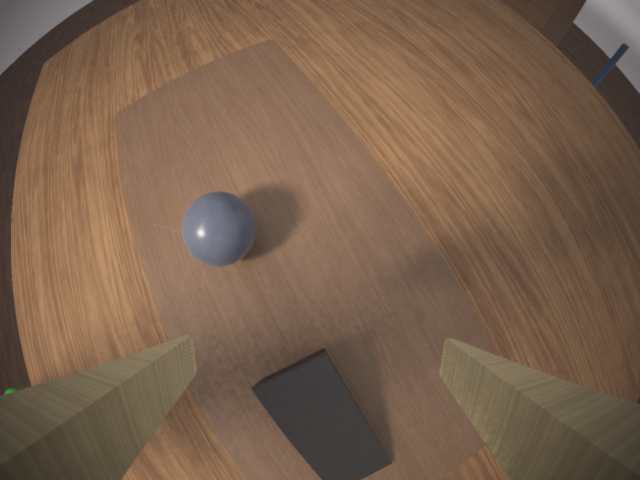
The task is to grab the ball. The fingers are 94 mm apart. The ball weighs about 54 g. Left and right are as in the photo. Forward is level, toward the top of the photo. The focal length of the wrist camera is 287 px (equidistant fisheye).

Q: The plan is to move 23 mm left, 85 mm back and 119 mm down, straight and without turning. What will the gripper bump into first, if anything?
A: The plastic wedge
